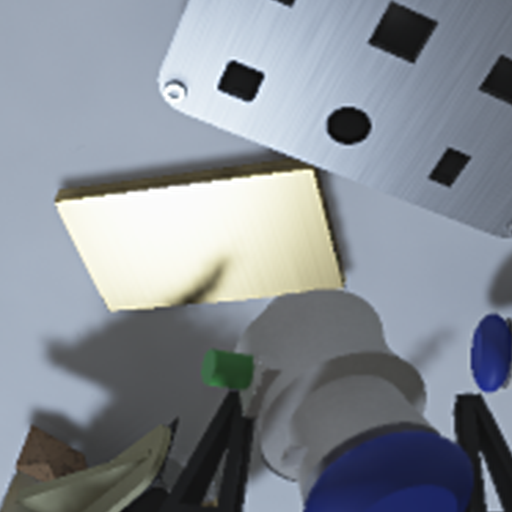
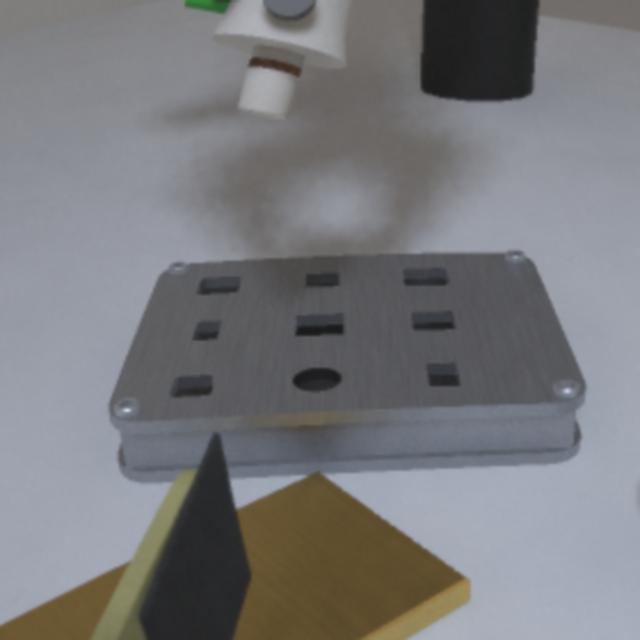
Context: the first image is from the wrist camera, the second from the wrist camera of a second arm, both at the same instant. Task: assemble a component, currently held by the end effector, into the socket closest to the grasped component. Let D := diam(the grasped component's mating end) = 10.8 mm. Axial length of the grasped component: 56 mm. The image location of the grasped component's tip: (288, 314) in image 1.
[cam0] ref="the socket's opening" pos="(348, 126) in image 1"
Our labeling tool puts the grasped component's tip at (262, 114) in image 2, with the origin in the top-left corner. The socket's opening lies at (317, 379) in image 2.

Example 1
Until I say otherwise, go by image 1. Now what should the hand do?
Tilt the component's tail end 20 degrees left and 13 degrees to the far side, pivoting on its leading end. Move the component 10.2 mm right and 1.5 mm to the near side. Then push it straight in.
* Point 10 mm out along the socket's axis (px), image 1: (347, 148)
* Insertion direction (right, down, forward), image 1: [0.07, -0.53, 0.84]
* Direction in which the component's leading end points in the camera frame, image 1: [-0.29, -0.33, 0.90]
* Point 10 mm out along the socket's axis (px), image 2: (315, 341)
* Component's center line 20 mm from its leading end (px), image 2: (287, 21)
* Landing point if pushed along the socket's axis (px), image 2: (278, 392)
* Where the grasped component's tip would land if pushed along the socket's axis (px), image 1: (308, 128)
